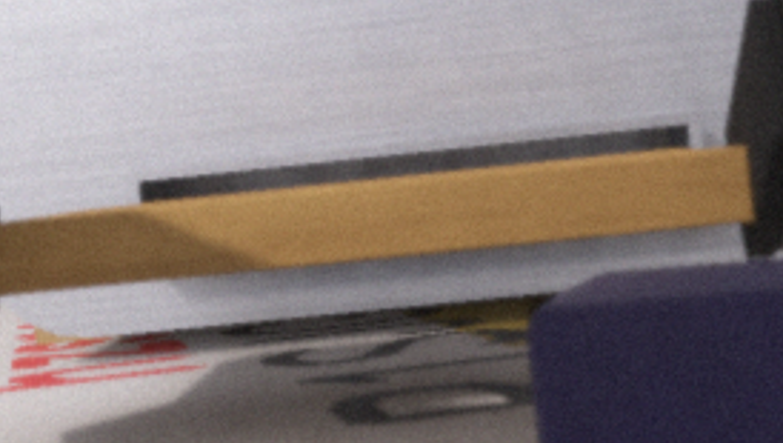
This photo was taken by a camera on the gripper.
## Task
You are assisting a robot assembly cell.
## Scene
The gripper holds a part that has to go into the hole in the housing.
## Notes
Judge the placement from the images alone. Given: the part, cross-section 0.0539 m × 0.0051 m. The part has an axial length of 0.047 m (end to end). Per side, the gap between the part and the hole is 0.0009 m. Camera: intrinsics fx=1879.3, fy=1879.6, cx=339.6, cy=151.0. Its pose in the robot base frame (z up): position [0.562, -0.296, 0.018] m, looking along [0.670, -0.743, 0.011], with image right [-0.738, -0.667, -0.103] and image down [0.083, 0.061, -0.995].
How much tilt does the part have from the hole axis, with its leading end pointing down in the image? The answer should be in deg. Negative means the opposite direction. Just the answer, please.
0

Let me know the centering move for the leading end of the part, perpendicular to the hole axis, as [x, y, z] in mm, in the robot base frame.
[-2.2, -1.7, 1.3]

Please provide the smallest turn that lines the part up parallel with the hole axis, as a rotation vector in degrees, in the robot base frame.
[0, 0, 0]

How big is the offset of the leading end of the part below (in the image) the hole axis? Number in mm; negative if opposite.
2

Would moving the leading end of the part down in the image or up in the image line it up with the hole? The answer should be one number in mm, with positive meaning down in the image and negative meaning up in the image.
-2

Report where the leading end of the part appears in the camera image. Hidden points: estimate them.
(381, 206)

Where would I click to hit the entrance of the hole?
(414, 186)

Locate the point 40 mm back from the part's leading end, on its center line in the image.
(358, 221)

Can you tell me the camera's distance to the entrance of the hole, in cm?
18.9 cm

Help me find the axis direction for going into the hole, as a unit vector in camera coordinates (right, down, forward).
[0.07, 0.00, 1.00]

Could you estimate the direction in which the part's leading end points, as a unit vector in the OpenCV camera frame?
[0.06, 0.00, 1.00]

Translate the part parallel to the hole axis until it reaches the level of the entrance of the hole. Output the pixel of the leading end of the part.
(387, 202)
